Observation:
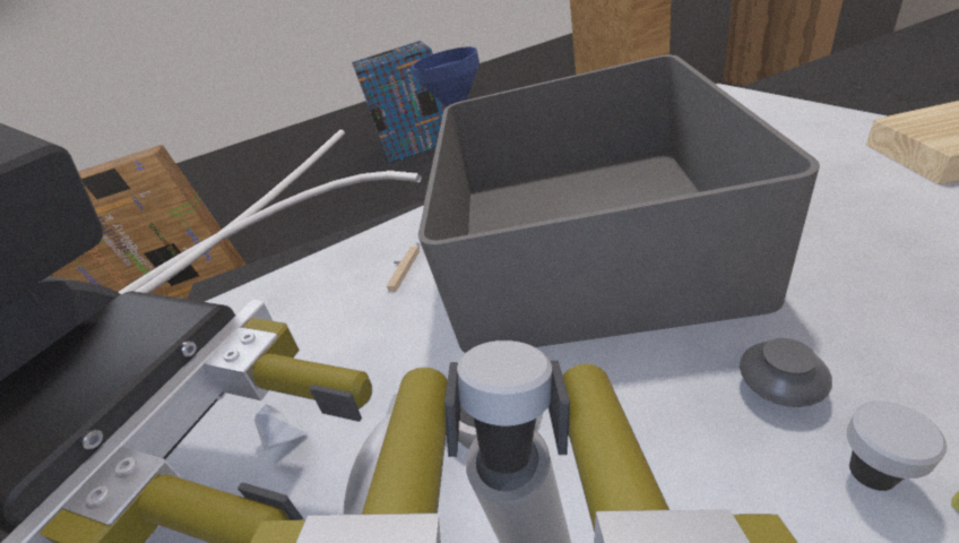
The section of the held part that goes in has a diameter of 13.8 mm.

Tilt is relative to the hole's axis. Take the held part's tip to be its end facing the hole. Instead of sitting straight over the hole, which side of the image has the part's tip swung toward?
Left

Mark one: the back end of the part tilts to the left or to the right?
right

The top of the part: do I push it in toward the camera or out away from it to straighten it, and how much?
In toward the camera, 15 degrees
